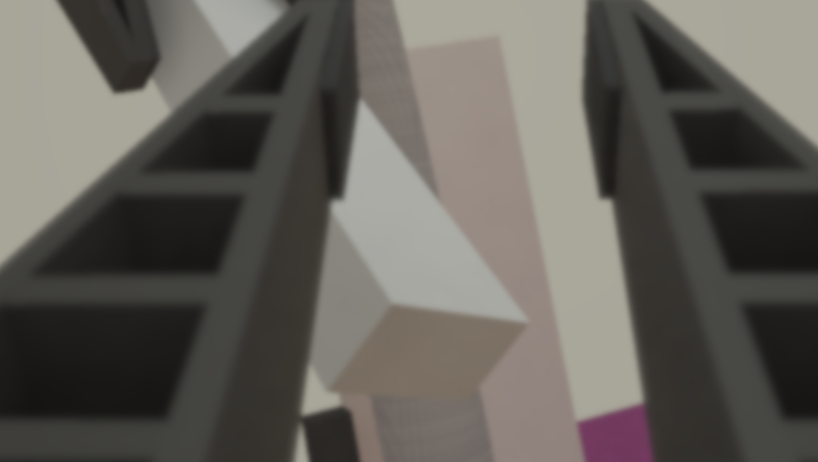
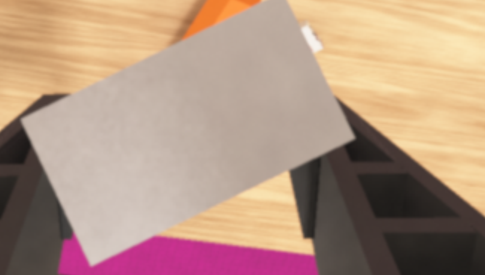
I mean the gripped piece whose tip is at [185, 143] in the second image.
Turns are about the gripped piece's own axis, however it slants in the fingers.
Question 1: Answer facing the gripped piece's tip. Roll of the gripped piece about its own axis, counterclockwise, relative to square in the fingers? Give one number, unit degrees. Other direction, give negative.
-25

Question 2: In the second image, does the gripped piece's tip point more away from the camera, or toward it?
away

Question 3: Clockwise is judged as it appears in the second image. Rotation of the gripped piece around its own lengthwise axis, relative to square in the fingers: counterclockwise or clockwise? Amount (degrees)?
counterclockwise, 25°
